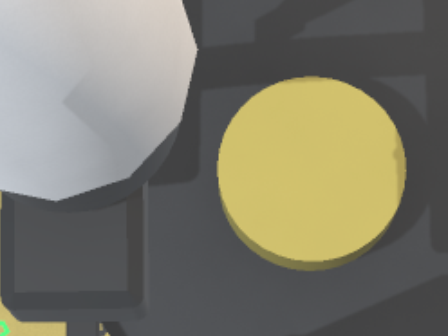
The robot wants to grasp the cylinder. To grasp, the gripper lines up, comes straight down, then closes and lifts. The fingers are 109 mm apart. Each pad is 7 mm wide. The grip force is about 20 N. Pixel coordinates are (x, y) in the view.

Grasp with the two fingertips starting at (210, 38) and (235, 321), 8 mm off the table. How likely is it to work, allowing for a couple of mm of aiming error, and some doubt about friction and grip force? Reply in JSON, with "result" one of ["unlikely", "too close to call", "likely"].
{"result": "unlikely"}
